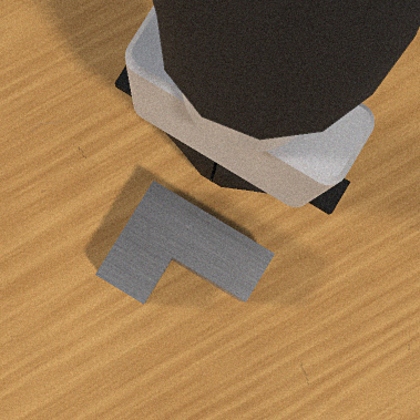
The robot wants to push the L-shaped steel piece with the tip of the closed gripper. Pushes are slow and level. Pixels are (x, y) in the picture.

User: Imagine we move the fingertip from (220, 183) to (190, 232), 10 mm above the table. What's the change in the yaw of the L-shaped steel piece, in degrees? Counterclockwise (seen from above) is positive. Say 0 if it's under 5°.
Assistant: 0
